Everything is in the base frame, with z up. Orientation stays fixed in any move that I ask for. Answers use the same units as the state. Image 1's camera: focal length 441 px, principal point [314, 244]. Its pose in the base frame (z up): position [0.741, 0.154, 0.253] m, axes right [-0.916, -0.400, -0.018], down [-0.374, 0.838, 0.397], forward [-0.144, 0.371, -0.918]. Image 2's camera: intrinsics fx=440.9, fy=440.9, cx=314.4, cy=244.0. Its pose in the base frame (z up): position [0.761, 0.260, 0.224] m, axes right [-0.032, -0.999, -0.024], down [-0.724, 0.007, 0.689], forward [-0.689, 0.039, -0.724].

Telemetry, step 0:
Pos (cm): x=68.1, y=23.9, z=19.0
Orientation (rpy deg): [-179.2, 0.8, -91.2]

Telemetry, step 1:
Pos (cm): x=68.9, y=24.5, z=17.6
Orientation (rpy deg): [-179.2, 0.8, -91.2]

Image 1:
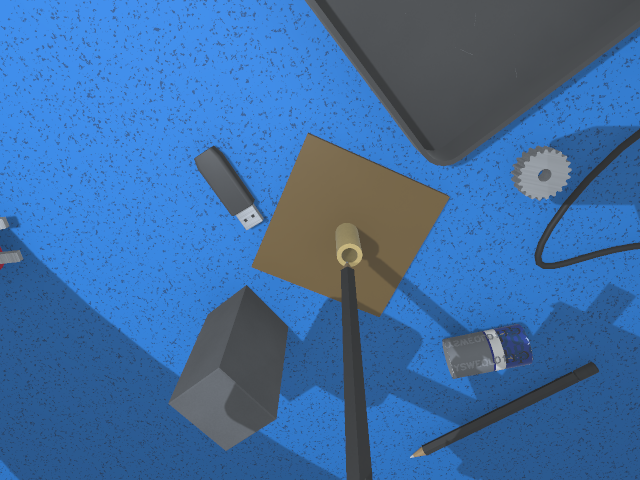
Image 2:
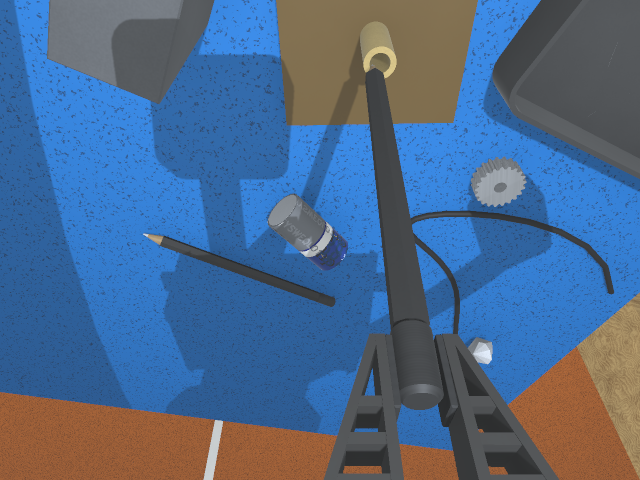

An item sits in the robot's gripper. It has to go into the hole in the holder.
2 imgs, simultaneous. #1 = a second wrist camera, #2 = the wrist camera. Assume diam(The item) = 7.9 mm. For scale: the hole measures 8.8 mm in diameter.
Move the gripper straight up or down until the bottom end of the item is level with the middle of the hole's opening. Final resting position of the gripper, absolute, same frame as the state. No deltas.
x=68.9, y=24.5, z=17.4
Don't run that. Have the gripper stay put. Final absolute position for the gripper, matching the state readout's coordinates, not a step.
x=68.9, y=24.5, z=17.6
